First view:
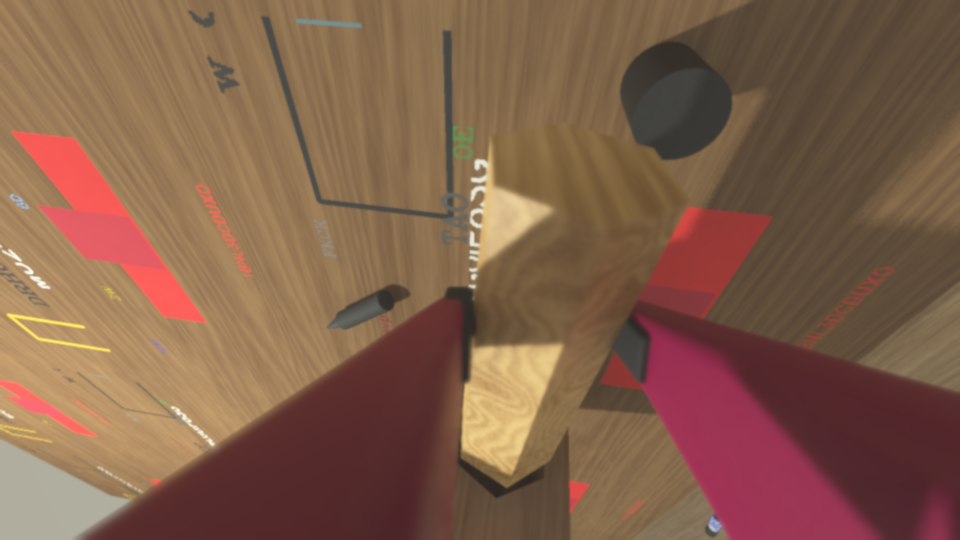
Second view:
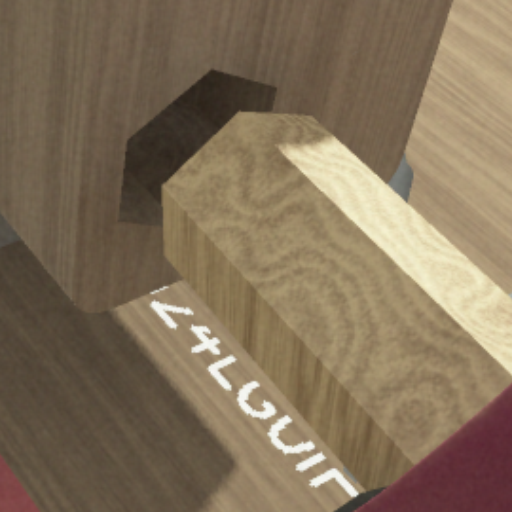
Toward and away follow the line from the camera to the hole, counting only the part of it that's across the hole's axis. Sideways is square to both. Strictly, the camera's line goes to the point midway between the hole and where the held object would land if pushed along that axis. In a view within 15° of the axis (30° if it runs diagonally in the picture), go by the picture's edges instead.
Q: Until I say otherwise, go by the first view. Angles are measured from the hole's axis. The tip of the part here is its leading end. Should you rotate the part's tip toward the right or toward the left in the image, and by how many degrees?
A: Toward the right, 2°
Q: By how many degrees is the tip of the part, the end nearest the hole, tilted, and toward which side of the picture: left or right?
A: 2° to the left
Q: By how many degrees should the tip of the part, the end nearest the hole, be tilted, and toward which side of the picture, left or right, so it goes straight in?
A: 2° to the right
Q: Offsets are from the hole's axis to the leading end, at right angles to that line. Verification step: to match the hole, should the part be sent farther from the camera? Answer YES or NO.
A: YES
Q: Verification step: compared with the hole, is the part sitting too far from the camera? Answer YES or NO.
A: NO
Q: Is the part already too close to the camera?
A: Yes
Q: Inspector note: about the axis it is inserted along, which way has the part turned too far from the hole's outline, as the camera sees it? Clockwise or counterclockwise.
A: counterclockwise
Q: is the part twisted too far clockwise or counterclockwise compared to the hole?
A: counterclockwise
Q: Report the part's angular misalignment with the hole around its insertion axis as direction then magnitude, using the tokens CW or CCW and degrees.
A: CCW 9
